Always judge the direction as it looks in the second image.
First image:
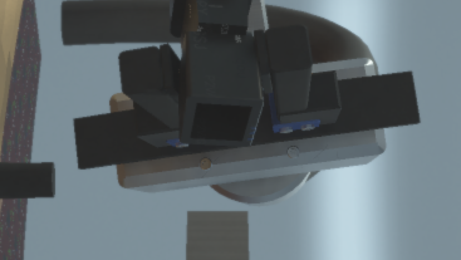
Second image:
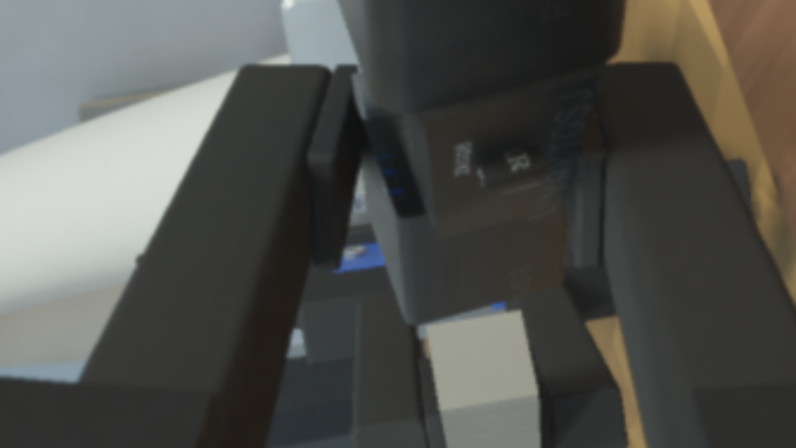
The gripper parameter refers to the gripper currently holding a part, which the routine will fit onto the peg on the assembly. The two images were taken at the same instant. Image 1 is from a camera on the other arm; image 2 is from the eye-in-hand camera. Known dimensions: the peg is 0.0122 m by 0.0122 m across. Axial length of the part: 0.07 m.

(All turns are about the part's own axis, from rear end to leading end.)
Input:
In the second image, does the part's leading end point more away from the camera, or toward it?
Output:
away
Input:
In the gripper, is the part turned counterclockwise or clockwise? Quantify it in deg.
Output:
counterclockwise, 18°
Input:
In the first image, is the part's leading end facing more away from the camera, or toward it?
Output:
toward
